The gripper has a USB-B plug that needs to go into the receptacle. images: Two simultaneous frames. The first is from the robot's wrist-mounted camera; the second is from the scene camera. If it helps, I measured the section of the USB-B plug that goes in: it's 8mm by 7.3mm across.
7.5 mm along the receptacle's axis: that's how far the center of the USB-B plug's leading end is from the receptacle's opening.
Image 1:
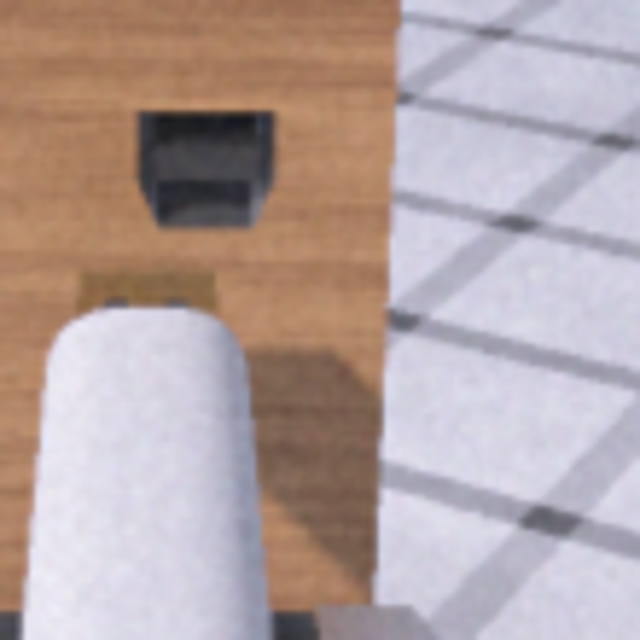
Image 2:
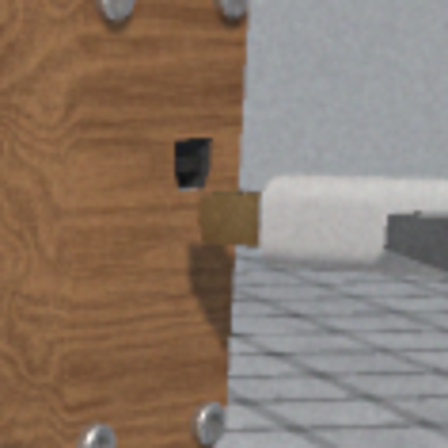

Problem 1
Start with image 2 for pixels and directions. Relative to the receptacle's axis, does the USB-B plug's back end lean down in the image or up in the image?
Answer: up
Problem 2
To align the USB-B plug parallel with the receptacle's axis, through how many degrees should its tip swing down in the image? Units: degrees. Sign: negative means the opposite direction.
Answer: -2
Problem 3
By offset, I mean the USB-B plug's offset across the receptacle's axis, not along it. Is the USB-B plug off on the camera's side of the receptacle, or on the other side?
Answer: the camera's side
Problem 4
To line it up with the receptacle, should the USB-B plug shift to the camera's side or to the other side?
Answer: the other side
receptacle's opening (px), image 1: [206, 169]
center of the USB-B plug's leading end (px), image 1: [147, 326]
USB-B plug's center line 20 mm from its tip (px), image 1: [146, 479]
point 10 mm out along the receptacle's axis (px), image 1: [210, 235]
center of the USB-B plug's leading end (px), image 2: [214, 216]
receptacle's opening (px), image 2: [192, 164]
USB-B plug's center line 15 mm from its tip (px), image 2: [298, 221]
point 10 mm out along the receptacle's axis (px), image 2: [246, 168]
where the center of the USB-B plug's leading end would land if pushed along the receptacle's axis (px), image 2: [174, 212]
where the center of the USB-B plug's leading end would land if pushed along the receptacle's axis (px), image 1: [147, 274]
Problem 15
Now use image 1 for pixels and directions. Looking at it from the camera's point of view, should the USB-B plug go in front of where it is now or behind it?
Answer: front
